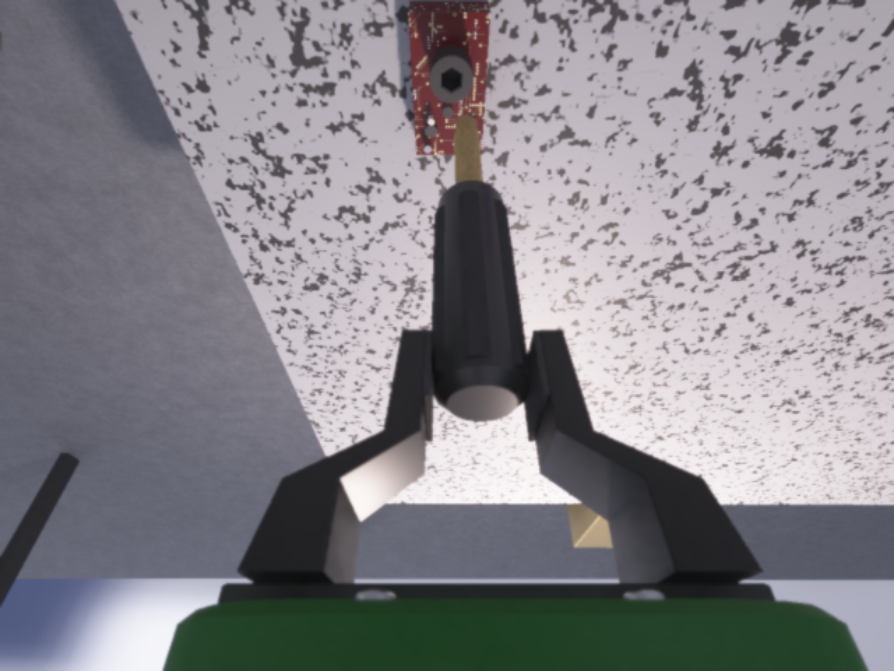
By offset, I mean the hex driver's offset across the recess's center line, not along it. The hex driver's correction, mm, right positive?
-6 mm

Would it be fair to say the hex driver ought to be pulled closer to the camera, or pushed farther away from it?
pulled
